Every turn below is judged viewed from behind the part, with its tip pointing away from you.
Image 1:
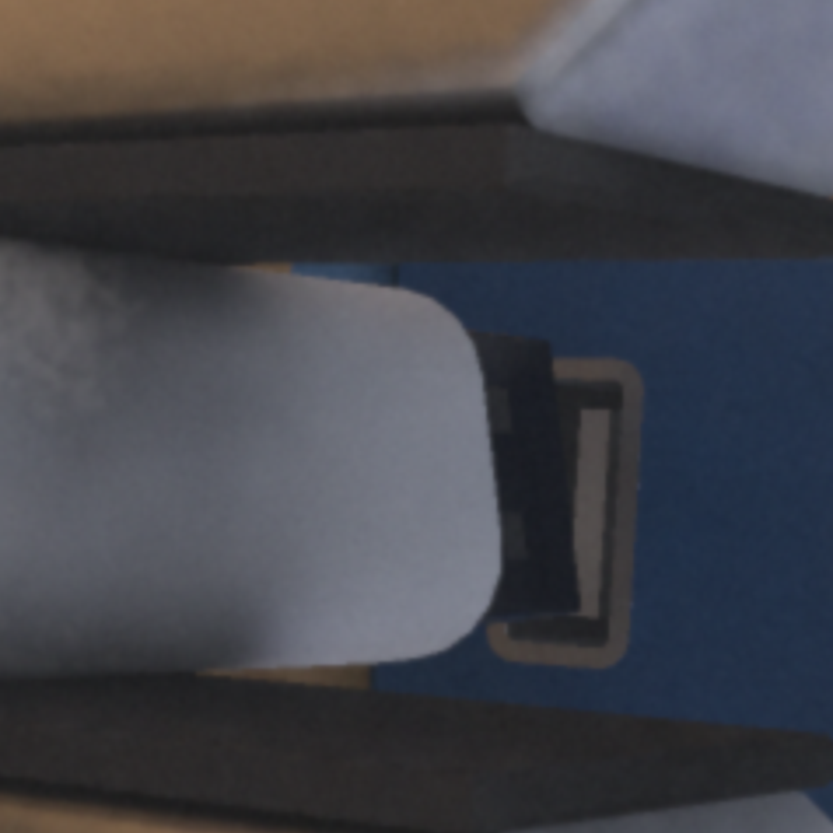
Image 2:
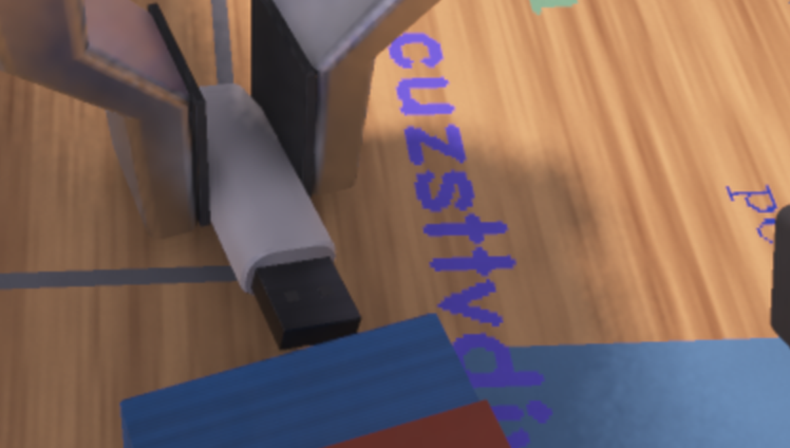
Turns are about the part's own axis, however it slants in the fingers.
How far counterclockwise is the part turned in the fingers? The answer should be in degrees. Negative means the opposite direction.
10.4
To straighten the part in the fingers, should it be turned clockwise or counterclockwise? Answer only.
clockwise
